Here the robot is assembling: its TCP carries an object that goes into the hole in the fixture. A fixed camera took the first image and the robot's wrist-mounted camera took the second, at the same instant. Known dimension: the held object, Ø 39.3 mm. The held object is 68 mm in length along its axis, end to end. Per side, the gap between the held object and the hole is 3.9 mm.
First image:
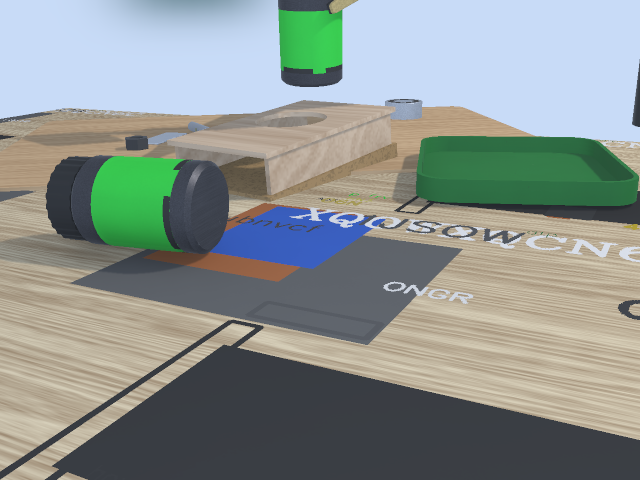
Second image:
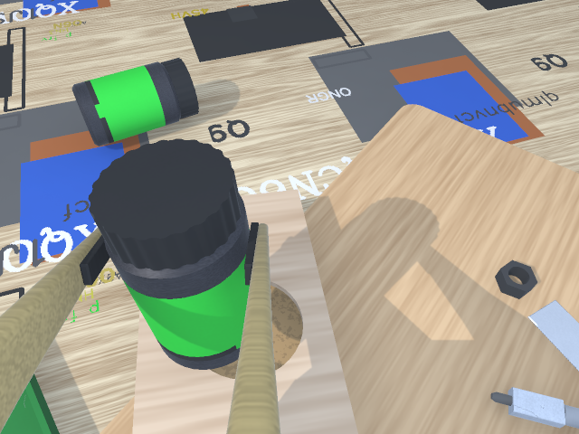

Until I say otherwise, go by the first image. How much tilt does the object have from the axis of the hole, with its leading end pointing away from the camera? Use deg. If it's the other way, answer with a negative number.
3
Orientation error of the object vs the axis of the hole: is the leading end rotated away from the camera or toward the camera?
away
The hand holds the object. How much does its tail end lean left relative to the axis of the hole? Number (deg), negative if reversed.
-2
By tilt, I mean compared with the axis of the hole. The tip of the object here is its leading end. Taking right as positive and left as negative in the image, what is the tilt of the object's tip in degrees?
-2°
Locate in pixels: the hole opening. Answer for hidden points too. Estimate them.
(290, 119)
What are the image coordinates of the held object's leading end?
(312, 81)
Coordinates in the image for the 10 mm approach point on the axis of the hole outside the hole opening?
(289, 103)
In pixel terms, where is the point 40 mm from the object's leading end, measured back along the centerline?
(310, 16)
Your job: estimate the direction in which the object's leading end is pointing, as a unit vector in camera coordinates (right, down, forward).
[0.02, 0.91, 0.41]
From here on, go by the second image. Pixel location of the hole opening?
(246, 324)
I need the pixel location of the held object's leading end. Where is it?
(212, 320)
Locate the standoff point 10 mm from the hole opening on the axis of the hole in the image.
(244, 312)
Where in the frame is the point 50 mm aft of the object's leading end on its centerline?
(179, 230)
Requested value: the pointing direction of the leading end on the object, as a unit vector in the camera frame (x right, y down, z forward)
[0.07, 0.68, 0.73]
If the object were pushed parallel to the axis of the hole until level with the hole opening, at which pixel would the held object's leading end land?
(219, 350)
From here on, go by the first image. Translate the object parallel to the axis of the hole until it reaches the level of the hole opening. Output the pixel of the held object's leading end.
(314, 117)
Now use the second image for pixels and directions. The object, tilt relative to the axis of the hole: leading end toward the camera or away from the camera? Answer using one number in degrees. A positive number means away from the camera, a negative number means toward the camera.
-1
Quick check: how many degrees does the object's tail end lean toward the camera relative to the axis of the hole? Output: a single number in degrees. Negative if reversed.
-1
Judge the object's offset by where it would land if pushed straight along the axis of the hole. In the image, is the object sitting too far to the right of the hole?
No
